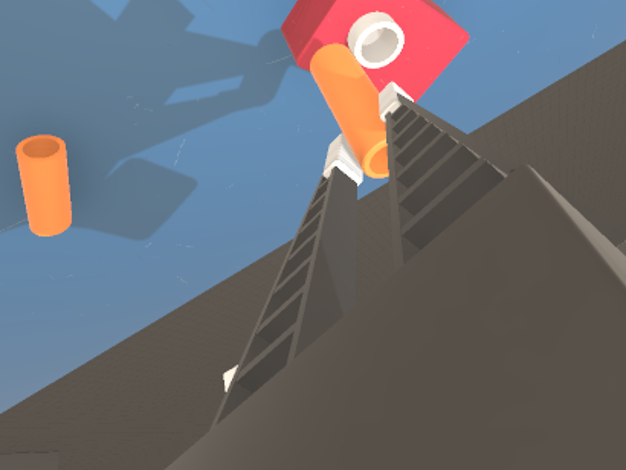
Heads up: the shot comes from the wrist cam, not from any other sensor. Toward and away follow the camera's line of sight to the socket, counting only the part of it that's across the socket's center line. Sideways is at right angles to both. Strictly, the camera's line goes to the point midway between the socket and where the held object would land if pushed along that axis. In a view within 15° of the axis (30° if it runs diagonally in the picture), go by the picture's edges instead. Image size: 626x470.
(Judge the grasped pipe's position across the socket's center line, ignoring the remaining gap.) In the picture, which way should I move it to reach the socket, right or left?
right

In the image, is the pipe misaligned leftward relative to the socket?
Yes

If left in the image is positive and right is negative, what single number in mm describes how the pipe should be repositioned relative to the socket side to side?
-22.6 mm

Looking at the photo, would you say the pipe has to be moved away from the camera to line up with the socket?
Yes
